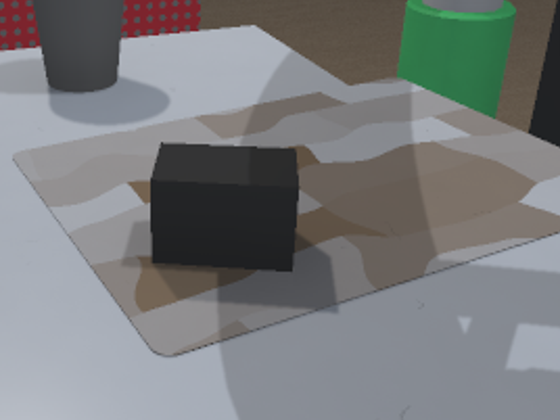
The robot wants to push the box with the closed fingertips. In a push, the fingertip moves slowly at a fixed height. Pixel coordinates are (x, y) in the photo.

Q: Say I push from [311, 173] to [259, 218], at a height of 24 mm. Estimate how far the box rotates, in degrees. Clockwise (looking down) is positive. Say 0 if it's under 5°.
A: 54
